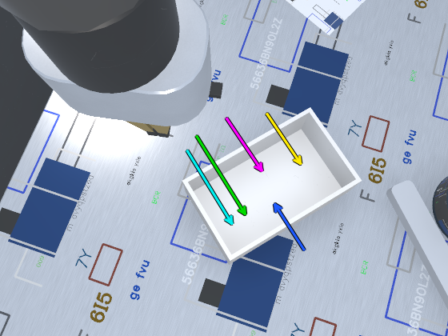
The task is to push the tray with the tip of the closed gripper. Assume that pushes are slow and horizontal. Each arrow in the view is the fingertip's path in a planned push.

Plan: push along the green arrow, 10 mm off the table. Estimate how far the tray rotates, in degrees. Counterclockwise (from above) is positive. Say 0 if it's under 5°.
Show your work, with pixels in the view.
The push goes from [196, 136] to [245, 213].
In the view, it goes mostly down.
The center of mass is at [268, 188].
The push's line passes left of the center of mass.
Pushing down, left of the center of mass, turns it counterclockwise.
Answer: 39
